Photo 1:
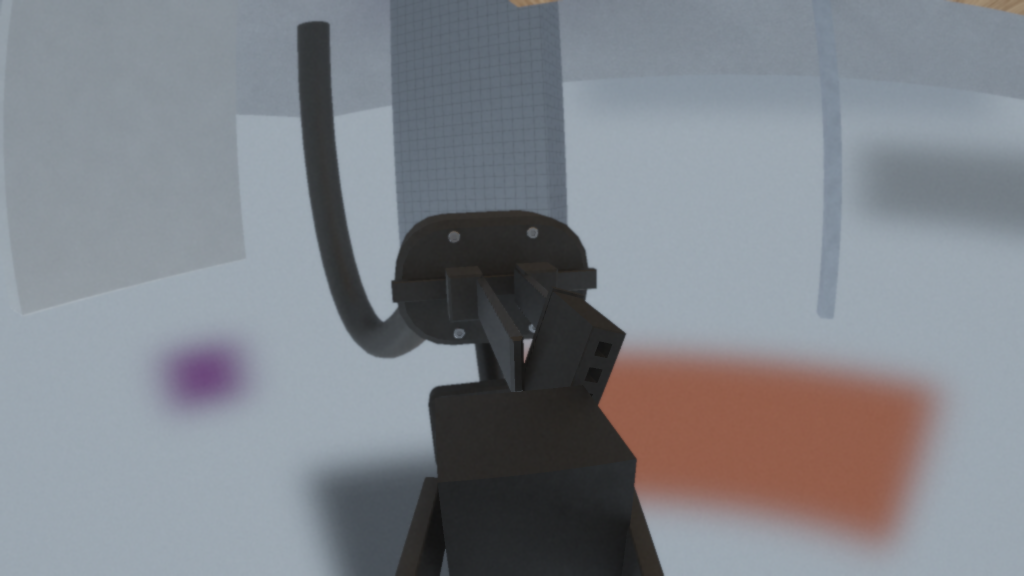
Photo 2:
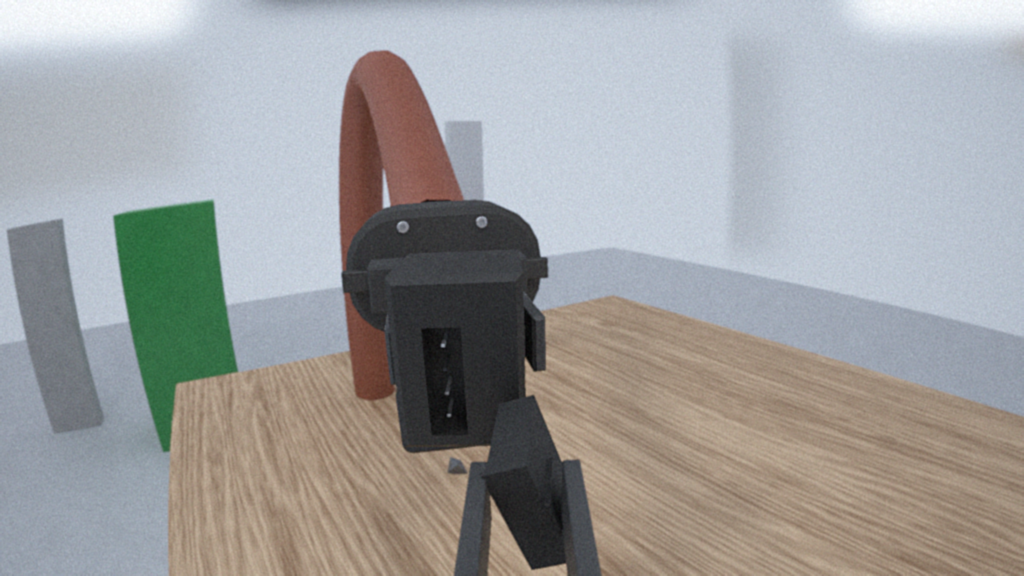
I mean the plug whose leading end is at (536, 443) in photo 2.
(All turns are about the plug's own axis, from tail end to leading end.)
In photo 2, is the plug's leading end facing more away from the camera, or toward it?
away
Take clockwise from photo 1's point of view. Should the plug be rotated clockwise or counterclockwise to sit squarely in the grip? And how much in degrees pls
counterclockwise, 19°
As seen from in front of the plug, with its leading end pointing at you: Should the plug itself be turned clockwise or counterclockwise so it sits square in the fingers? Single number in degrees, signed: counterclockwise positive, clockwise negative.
19
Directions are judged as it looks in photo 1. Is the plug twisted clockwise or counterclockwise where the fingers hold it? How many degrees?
clockwise, 19°
